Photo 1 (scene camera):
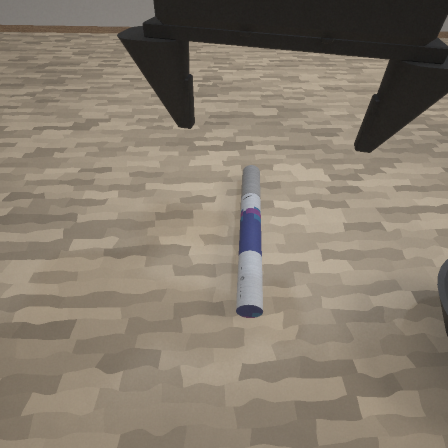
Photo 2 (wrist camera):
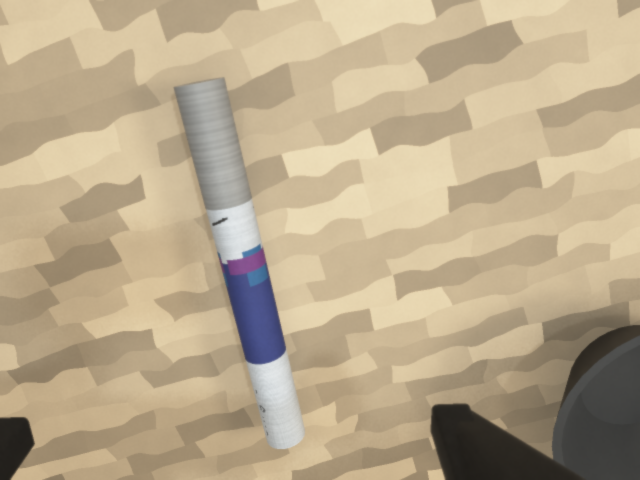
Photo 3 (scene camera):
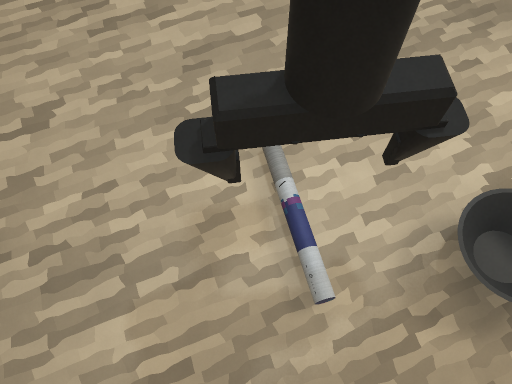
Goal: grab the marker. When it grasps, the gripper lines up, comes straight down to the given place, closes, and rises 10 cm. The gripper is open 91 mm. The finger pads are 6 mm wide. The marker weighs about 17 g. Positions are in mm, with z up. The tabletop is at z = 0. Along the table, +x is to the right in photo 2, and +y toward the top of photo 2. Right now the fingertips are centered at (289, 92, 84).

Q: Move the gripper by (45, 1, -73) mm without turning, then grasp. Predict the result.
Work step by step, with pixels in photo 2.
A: Open fingertips: (258, 285) and (513, 278)
Their height above the table: 11 mm
Way in: a finger hits the marker at (243, 282).
Answer: A finger hits the marker on the way in.

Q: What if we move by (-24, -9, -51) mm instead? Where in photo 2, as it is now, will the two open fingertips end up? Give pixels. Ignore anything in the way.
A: (41, 344) and (323, 336)

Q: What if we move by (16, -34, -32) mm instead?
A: (157, 449) and (453, 439)

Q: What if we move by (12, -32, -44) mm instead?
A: (154, 417) and (431, 409)
